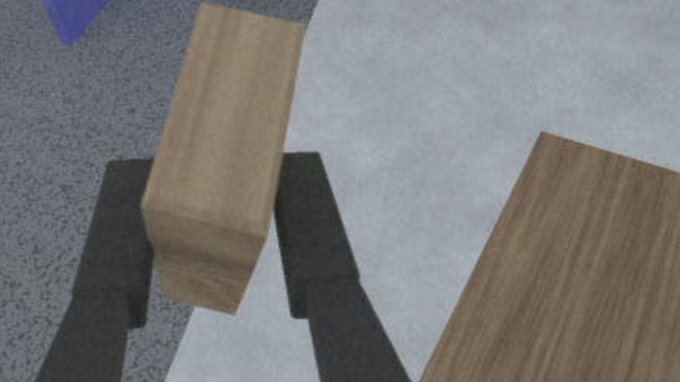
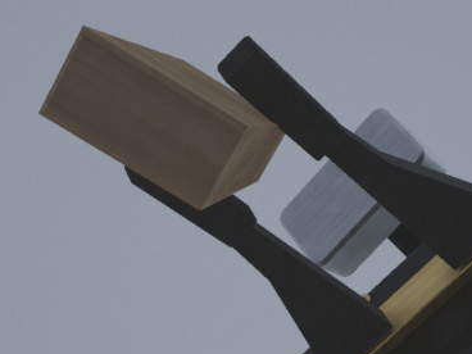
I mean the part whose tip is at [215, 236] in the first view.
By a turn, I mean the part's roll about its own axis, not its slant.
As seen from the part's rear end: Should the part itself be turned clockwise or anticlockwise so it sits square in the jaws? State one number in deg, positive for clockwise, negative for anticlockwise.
-15
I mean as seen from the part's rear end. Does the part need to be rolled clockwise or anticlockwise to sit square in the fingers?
anticlockwise
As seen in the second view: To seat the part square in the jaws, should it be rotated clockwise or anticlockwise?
clockwise
